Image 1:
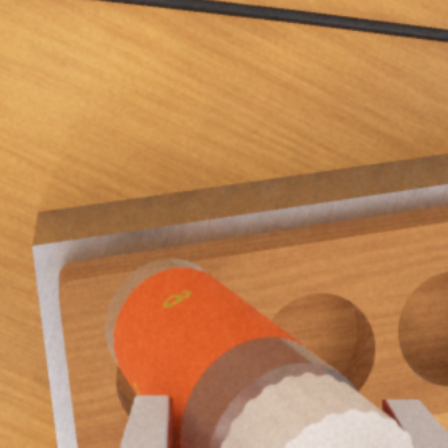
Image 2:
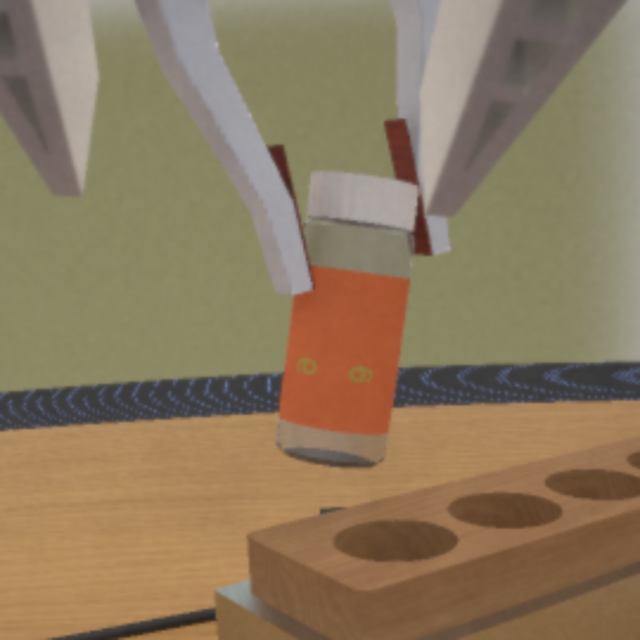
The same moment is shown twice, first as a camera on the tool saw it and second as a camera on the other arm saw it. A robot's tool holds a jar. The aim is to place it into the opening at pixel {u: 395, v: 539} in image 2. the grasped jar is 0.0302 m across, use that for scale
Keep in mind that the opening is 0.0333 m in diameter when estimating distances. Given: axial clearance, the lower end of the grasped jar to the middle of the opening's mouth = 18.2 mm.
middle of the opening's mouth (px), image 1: (177, 376)
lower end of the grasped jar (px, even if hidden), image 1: (162, 317)
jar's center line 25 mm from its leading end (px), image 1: (202, 360)
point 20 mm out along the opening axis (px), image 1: (190, 413)
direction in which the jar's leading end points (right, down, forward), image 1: [-0.32, -0.04, 0.95]
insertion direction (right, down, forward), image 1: [-0.12, -0.03, 0.99]
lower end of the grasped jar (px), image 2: (328, 457)
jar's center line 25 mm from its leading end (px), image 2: (341, 367)
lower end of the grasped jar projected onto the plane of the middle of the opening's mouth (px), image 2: (331, 520)
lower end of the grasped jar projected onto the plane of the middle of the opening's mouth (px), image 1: (153, 292)
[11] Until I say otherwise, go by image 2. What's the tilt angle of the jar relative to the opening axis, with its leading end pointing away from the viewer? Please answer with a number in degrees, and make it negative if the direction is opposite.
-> -5.4
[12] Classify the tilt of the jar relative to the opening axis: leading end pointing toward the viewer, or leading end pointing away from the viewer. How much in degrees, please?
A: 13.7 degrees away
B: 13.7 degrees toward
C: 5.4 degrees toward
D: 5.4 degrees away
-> C
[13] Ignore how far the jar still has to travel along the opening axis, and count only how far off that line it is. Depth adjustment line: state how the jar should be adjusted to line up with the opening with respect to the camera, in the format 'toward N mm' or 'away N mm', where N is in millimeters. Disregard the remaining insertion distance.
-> toward 17.1 mm
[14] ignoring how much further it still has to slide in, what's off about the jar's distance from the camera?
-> it's too far
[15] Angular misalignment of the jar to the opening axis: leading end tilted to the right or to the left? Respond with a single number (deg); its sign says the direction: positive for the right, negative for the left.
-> -10.1
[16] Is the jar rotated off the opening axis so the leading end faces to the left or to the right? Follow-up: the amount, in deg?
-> 10.1 degrees left
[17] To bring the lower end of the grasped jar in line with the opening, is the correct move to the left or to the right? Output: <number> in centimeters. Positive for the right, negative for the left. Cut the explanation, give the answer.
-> 1.72
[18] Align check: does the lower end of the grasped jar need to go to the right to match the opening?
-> yes
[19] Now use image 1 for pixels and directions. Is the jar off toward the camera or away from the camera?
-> toward the camera
